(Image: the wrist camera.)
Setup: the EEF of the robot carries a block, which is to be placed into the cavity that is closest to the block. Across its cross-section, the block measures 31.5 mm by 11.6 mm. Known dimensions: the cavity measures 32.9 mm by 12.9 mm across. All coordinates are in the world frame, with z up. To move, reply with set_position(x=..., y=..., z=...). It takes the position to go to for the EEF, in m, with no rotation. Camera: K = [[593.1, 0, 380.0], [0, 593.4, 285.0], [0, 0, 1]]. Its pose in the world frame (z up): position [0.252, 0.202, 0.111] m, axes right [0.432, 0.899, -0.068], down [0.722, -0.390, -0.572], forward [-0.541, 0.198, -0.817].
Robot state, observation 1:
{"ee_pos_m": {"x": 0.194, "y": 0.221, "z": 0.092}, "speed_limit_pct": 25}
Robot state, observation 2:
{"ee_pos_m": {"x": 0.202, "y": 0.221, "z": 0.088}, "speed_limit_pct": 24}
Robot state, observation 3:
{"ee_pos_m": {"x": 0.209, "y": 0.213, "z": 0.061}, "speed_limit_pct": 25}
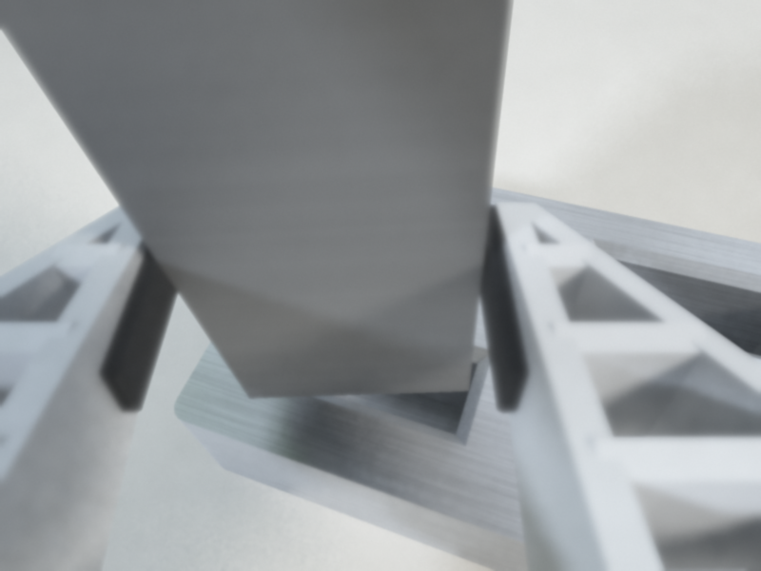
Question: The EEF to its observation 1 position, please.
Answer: set_position(x=0.194, y=0.221, z=0.092)
